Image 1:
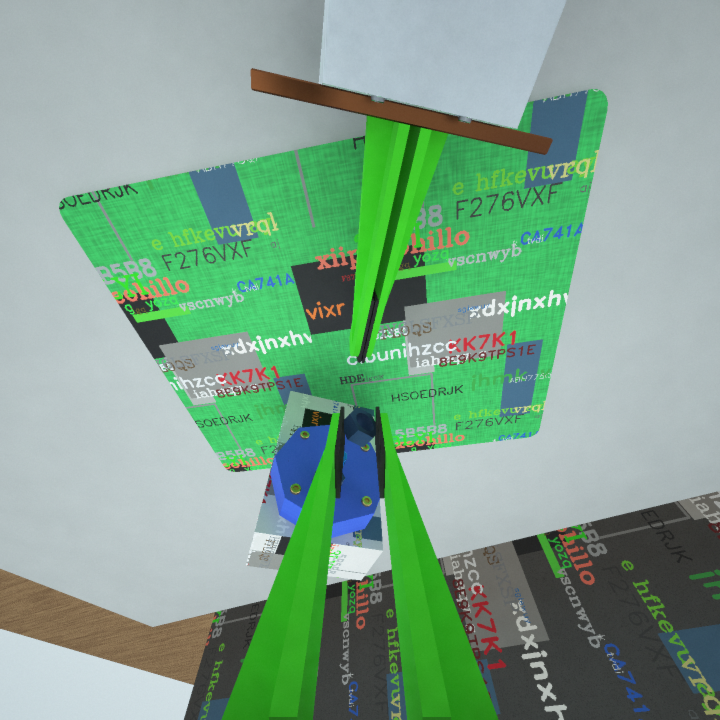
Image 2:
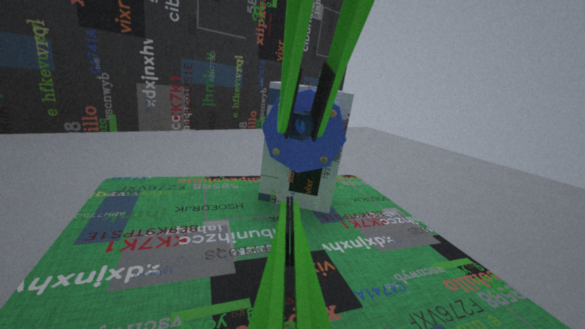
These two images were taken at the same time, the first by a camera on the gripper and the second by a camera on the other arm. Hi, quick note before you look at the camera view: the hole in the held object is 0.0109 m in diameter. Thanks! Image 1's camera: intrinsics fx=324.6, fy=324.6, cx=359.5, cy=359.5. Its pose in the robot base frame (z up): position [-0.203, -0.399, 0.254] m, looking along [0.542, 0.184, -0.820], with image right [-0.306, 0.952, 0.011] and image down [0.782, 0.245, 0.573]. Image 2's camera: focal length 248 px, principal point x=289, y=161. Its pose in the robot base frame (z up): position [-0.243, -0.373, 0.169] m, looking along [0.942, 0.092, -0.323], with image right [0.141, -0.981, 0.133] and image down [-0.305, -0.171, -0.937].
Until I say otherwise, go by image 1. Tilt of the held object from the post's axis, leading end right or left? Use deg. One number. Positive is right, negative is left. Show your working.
Leading end at x=354, y=431
10 mm back along its center line: x=366, y=420
If it were straight, that would be at x=360, y=418
The difference has a component of 6.5 px right
At about 2.04 px/mm, that's 6.5 / 2.04 = 3.2 mm
Its back end leans asin(3.2 / 10) = 19° that way, so its leading end points left
So: -19
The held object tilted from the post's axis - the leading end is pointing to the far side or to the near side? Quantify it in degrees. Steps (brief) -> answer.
Leading end at x=354, y=431
10 mm back along its center line: x=366, y=420
If it were straight, that would be at x=360, y=418
The difference has a component of 1.7 px to the far side
At about 1.38 px/mm, that's 1.7 / 1.38 = 1.2 mm
Its back end leans asin(1.2 / 10) = 7° that way, so its leading end points to the near side
So: Near side, 7°
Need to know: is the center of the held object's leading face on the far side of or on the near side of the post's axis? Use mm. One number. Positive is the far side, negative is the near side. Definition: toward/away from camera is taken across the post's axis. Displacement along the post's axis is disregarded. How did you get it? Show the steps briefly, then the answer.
Leading end at x=354, y=431, post at x=338, y=454
Gap along the axis ≈ 24.2 mm
Pushed straight on, it lands at x=341, y=461
Its miss has a component of 4.6 px to the near side
Scale that way ≈ 1.44 px/mm
Offset = 4.6 / 1.44 = 3.2 mm
So: -3.2
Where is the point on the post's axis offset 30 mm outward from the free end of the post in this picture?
x=355, y=417
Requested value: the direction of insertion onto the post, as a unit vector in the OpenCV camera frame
[-0.31, 0.78, 0.54]
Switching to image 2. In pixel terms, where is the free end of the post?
x=307, y=125
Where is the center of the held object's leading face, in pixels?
x=302, y=125
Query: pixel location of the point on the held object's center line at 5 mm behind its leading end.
x=299, y=126
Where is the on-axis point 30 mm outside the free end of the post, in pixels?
x=303, y=133
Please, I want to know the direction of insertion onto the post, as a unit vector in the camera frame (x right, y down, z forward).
[0.14, -0.30, 0.94]
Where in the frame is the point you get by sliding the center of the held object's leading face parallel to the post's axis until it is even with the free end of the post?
x=305, y=119
